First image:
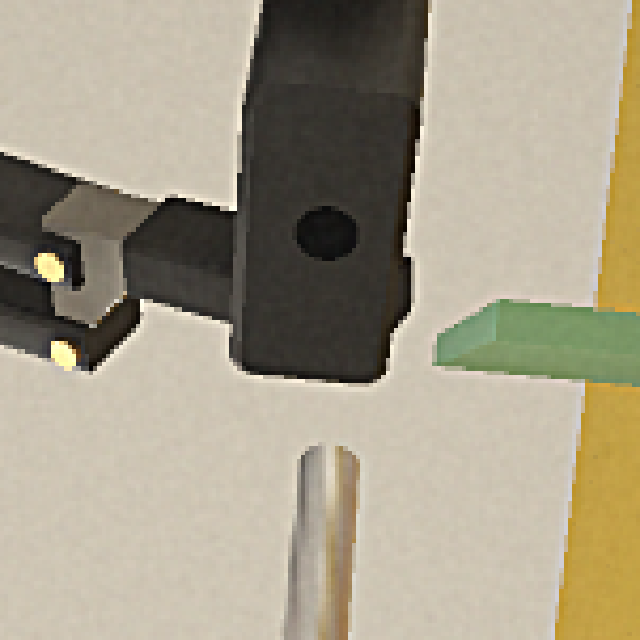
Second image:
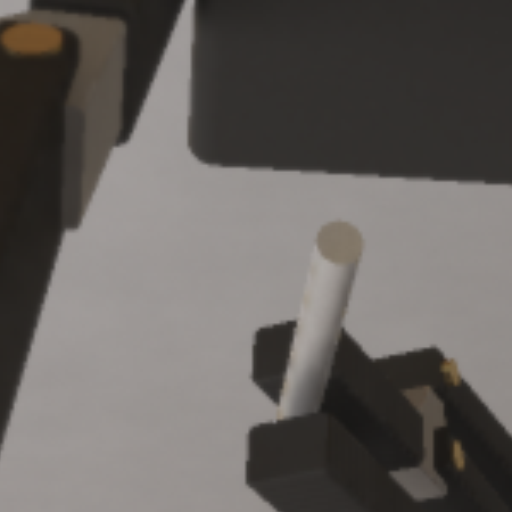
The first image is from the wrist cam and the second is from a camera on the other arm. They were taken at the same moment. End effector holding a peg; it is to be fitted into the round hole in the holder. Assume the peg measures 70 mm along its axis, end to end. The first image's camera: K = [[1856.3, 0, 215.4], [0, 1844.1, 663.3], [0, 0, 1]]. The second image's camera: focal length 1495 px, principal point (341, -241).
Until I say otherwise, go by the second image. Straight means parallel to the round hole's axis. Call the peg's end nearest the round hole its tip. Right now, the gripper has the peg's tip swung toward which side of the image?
Right

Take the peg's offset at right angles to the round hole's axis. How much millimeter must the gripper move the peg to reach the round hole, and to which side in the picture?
3.1 mm to the right

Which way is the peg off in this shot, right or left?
It's off to the left.

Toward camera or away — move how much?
2.6 mm toward the camera.

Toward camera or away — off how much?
2.6 mm away from the camera.
